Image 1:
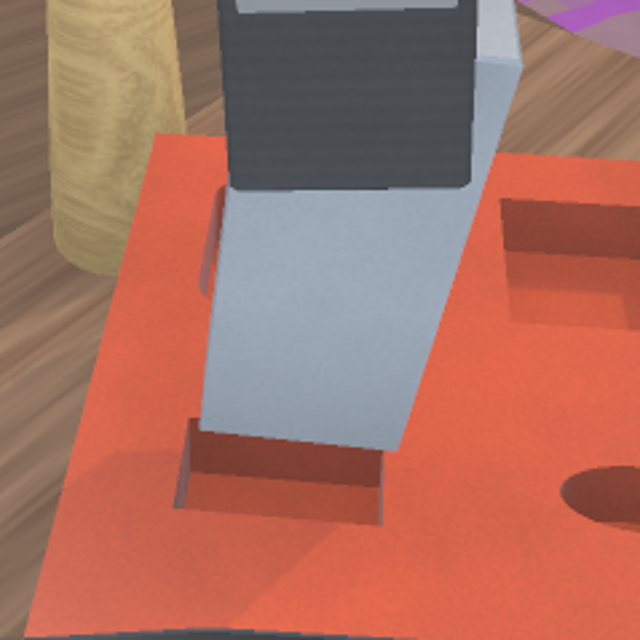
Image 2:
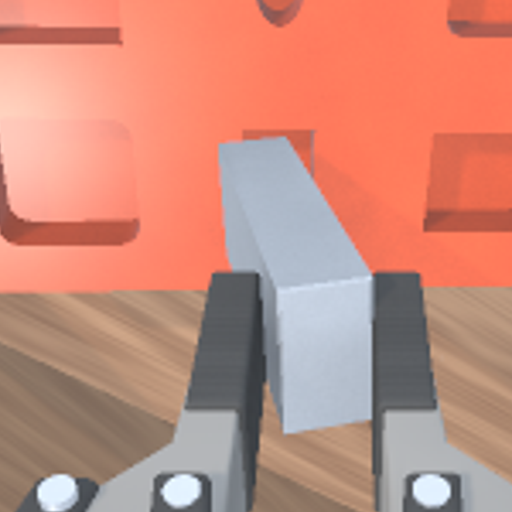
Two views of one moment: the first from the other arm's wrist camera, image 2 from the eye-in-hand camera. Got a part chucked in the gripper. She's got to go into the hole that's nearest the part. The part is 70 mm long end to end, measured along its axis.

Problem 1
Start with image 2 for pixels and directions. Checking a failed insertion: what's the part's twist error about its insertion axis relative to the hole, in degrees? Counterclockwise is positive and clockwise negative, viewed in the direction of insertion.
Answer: 3°

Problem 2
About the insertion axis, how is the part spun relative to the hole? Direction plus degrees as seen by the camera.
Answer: CCW 3°

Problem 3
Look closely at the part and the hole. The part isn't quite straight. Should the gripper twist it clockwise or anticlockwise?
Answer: clockwise

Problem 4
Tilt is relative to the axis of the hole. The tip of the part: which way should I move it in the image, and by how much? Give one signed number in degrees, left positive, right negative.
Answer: -9°

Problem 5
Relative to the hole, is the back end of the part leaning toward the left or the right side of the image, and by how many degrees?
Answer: Toward the right side, 9 degrees

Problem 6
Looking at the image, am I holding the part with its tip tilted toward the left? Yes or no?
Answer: Yes

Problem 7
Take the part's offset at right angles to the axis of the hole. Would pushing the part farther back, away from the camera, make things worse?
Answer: No

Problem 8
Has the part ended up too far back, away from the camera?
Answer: No

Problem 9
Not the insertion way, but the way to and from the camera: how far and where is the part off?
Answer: 2.1 mm too close to the camera

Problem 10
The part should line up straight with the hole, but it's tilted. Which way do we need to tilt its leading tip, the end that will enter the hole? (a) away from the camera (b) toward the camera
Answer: b

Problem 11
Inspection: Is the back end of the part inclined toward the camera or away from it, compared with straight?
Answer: The back end is inclined 6° toward the camera.

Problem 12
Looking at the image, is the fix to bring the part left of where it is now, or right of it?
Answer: The fix is to bring it right.
